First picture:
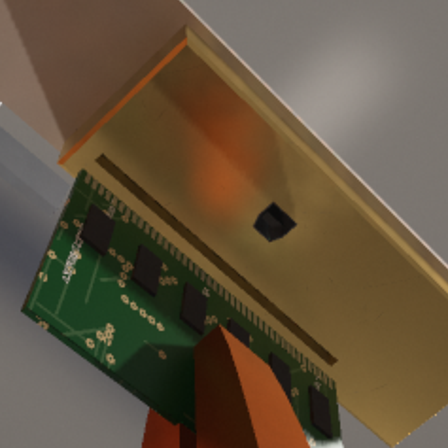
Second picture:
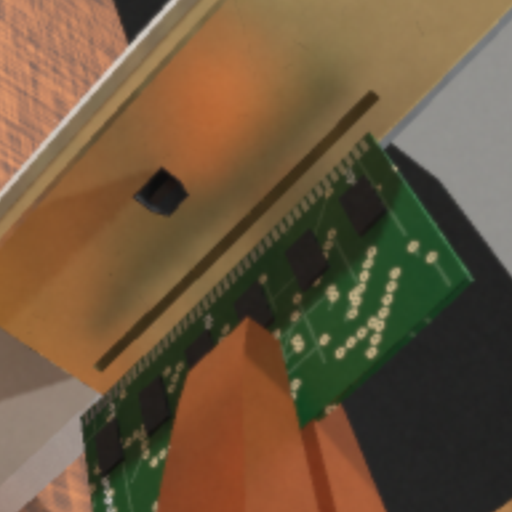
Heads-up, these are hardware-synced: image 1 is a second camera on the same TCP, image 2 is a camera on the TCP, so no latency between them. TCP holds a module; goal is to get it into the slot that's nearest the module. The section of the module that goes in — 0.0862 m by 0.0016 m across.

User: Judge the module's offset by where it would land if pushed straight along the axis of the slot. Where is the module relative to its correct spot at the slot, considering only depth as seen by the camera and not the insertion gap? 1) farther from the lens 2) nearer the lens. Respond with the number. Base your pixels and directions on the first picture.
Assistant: 2

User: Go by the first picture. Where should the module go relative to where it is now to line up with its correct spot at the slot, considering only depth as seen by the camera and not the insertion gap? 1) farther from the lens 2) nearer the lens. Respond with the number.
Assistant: 1

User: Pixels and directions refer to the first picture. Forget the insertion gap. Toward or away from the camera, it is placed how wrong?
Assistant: Too much toward the camera

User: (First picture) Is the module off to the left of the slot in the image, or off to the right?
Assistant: It's off to the left.

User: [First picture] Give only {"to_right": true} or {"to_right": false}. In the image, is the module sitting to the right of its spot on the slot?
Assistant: {"to_right": false}

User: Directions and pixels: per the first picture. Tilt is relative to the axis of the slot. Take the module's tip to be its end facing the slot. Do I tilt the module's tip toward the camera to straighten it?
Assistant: No.

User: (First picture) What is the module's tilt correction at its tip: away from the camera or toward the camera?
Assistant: The tip needs 7° away from the camera.

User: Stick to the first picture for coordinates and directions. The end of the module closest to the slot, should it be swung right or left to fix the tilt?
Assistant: It should be swung left.
